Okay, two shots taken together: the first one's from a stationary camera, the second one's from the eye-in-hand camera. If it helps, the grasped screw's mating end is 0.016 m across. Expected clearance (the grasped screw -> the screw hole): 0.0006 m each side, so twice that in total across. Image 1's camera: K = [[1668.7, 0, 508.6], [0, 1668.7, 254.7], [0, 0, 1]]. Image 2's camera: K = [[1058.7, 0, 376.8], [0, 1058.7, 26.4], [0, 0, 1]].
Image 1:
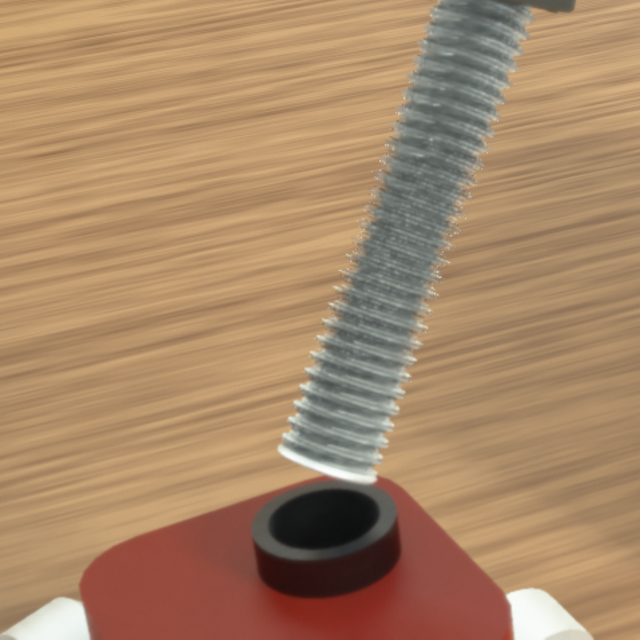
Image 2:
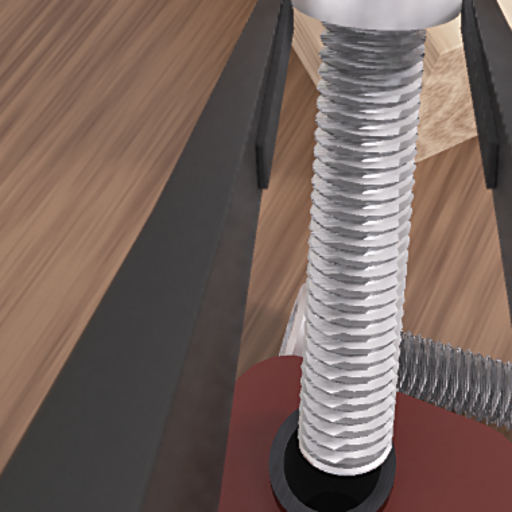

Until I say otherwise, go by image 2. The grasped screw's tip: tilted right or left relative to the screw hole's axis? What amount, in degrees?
Left, 1.5 degrees
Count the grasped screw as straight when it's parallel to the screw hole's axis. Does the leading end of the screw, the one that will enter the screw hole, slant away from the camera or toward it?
toward
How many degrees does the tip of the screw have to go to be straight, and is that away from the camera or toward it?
33.7°, away from the camera
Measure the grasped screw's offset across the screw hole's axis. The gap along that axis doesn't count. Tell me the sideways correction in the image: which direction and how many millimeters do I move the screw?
Left, 1.9 mm
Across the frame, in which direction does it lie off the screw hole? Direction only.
right
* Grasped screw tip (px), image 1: (325, 467)
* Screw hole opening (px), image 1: (324, 518)
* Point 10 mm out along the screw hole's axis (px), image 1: (315, 461)
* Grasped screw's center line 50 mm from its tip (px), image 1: (434, 152)
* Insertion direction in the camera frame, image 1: [0.08, 0.91, 0.40]
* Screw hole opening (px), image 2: (332, 461)
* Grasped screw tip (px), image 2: (344, 444)
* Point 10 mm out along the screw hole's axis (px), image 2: (333, 444)
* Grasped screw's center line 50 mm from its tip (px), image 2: (363, 175)
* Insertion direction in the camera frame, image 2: [-0.04, 0.61, 0.79]
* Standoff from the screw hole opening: 9.6 mm
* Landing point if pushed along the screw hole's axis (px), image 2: (343, 460)
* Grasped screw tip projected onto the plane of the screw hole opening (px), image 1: (333, 522)
